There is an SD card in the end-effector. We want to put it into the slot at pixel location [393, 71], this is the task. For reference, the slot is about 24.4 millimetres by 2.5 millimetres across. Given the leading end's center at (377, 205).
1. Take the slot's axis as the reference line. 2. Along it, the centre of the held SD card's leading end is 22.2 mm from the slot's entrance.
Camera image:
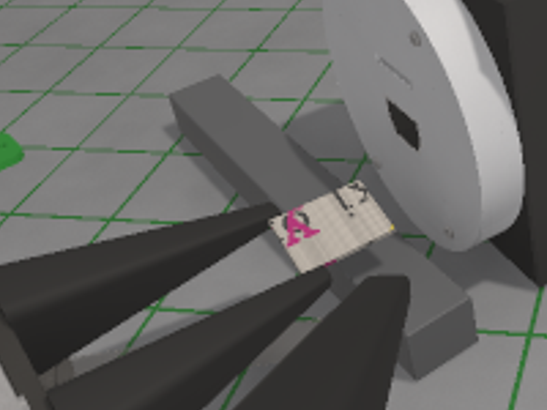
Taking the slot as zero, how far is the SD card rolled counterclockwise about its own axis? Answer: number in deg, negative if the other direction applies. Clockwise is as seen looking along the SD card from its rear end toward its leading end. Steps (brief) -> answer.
Across its leading end, its midline runs from (359, 181) to (395, 230)
Matched to the slot, that would run from (360, 188) to (394, 223)
So it's rolled about 15° clockwise
Final answer: -15
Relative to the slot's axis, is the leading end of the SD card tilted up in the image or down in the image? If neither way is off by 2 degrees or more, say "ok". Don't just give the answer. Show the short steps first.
Leading end at (377, 205)
30 mm back along its center line: (291, 246)
If it were straight, that would be at (291, 246)
The difference has a component of 0.0 px down in the image
At about 3.19 px/mm, that's 0.0 / 3.19 = 0.0 mm
Its rear end leans asin(0.0 / 30) = 0° that way
Final answer: ok
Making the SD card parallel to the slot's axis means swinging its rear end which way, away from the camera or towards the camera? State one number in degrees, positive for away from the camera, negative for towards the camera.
0
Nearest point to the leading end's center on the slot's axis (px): (332, 95)
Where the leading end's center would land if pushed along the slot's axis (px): (435, 177)
